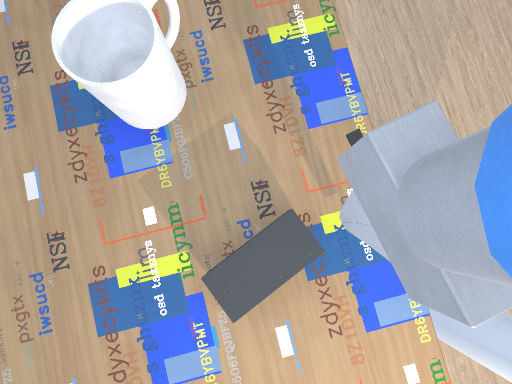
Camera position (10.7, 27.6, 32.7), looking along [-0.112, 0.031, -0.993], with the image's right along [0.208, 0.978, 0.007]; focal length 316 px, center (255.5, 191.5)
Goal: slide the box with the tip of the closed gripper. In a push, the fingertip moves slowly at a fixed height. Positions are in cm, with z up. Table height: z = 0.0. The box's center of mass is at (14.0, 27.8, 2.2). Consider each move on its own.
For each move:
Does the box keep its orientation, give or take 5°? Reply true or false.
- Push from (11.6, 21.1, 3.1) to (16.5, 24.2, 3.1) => false
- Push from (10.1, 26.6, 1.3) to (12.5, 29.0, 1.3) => false
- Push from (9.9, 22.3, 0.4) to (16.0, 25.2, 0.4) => false
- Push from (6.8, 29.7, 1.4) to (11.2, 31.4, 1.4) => false
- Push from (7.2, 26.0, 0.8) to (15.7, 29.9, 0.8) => false
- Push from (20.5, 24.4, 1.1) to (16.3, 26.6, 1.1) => false
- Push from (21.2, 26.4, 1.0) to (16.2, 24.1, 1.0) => false
